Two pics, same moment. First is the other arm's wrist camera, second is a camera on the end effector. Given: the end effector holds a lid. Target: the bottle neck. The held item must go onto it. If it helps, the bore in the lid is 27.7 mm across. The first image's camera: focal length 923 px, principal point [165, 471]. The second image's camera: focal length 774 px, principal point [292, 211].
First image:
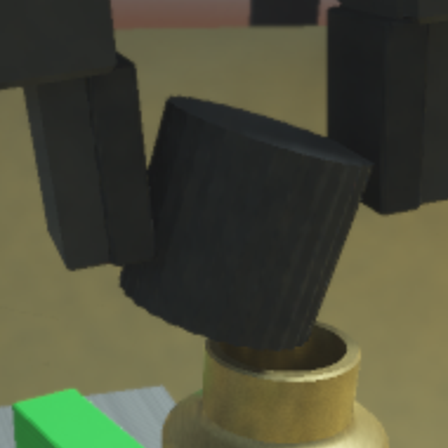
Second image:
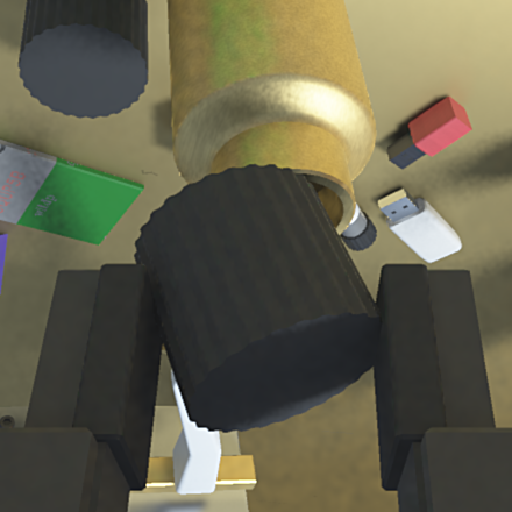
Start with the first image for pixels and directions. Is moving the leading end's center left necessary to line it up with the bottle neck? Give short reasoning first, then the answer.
Leading end at [214, 306], bottle neck at [282, 343]
Gap along the axis ≈ 5.5 mm
Pushed straight on, it lands at [213, 337]
Its miss has a component of 69.9 px left
Scale that way ≈ 5.91 px/mm
Offset = 69.9 / 5.91 = 11.8 mm
Final answer: no

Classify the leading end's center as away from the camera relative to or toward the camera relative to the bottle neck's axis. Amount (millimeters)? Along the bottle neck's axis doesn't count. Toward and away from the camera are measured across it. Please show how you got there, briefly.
The first image: leading end at [214, 306], bottle neck at [282, 343]
The second image: leading end at [228, 231], bottle neck at [286, 217]
Let g be the gap along the axis, d the offset away from the first image's camera, and s the offset to the right in the first image
s ≈ -11.8 mm
In the first image it looks 5.3 mm out along the axis: 0.92 g + 0.4 d + 0.02 s = 5.3
In the second image it looks 0.9 mm out along the axis: 0.8 g - 0.54 d + 0.25 s = 0.9
Solving: g = 5.5 mm, d = 1.1 mm
Final answer: away, 1.1 mm

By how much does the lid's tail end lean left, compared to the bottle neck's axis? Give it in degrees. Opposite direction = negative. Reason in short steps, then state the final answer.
Leading end at [214, 306]
20 mm back along its center line: [252, 189]
If it were straight, that would be at [220, 186]
The difference has a component of 31.6 px right
At about 6.39 px/mm, that's 31.6 / 6.39 = 4.9 mm
Its tail end leans asin(4.9 / 20) = 14° that way, so its leading end points left
Final answer: -14

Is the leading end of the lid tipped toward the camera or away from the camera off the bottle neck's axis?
toward

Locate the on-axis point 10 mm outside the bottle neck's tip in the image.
[287, 287]

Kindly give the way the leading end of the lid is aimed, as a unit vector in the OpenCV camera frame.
[-0.27, 0.84, 0.46]

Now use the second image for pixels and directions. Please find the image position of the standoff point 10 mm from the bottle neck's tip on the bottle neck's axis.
[292, 262]

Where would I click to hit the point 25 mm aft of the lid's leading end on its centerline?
[281, 353]

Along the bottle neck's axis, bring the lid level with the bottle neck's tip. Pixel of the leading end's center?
[226, 206]
